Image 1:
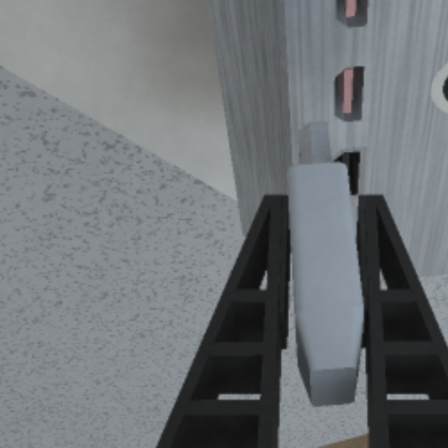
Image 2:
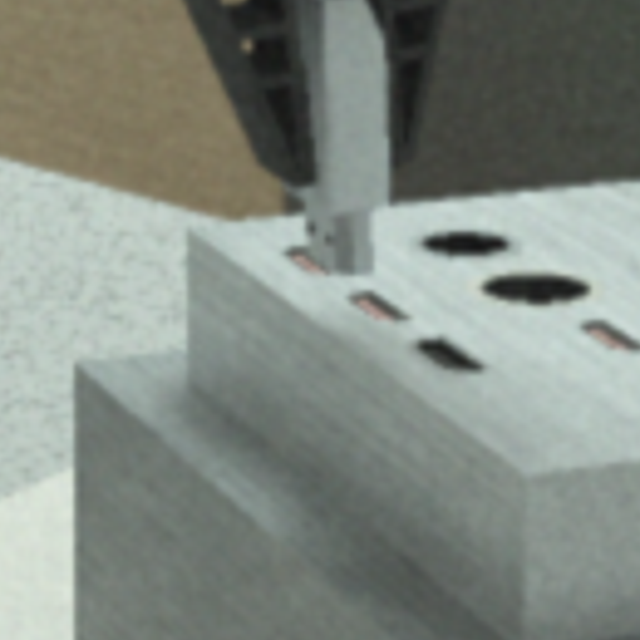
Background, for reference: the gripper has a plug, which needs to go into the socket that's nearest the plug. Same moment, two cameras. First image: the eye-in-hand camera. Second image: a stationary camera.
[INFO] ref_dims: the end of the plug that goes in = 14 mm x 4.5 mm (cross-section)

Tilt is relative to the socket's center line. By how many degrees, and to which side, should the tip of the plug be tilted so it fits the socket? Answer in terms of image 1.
2° to the left
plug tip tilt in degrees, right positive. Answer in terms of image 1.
2
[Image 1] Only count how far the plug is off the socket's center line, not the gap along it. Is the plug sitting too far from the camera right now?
Yes
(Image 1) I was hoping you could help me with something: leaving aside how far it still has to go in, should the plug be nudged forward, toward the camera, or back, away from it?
forward
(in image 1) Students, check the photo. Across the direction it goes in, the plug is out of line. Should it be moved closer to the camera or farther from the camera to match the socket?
Closer
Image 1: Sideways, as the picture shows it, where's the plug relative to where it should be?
Too far left
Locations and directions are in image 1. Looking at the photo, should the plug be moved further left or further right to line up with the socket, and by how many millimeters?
Further right, 7.0 mm
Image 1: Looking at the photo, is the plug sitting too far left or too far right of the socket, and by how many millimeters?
Too far left, 7.0 mm
